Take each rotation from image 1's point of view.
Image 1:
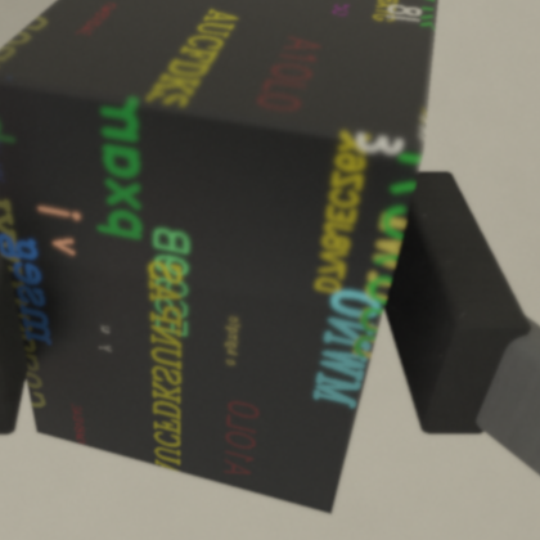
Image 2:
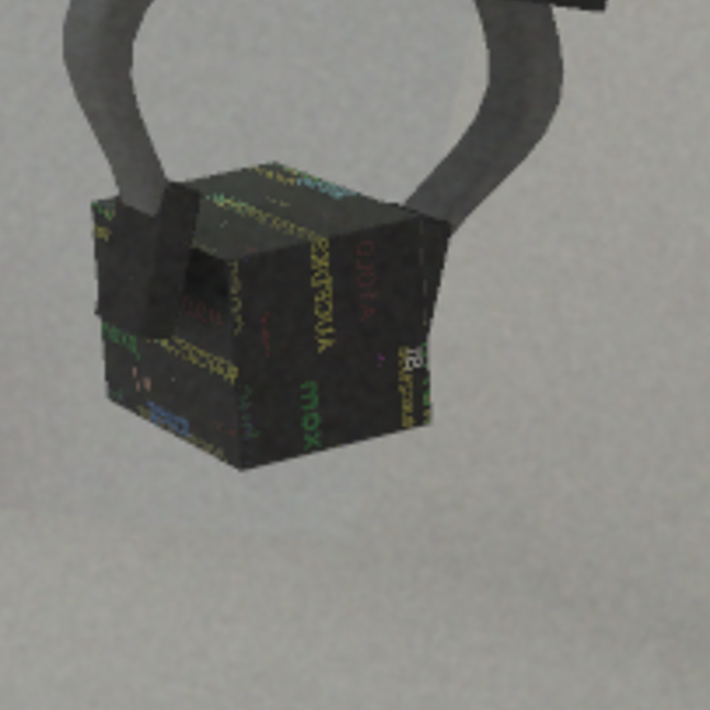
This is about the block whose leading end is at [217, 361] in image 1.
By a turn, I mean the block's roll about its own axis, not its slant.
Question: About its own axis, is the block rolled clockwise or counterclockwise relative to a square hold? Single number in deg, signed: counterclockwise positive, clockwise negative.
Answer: -18

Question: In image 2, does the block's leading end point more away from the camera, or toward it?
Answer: Toward
